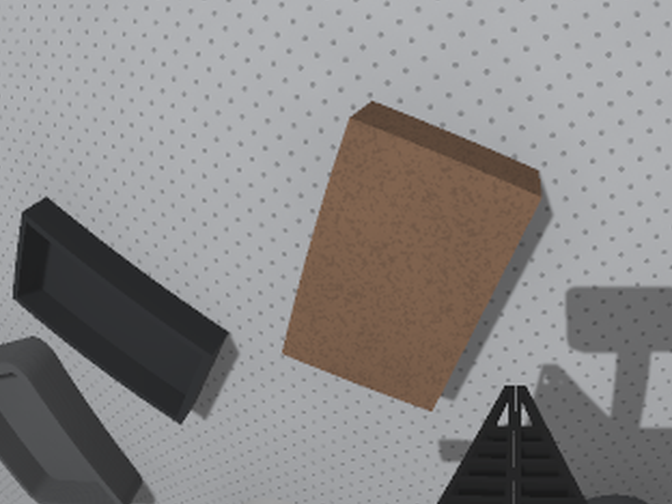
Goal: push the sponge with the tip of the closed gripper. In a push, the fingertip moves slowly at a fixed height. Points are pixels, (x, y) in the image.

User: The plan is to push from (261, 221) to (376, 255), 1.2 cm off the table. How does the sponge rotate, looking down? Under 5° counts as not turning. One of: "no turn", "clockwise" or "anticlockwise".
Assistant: no turn

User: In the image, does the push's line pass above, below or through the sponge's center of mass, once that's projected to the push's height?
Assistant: Through it
